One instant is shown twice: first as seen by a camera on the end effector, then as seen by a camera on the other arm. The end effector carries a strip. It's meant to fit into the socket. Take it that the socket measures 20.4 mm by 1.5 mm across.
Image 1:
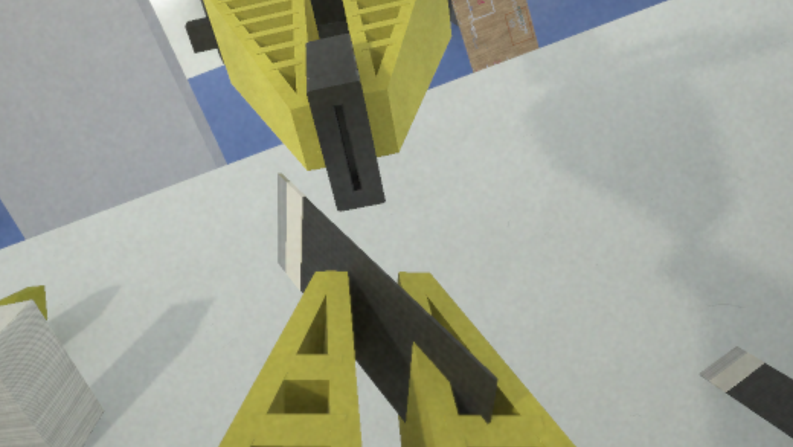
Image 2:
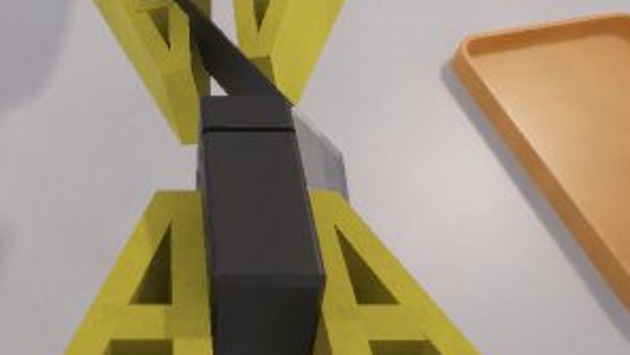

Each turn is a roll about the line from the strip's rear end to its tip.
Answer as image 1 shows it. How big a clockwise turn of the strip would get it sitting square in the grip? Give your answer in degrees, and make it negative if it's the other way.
0
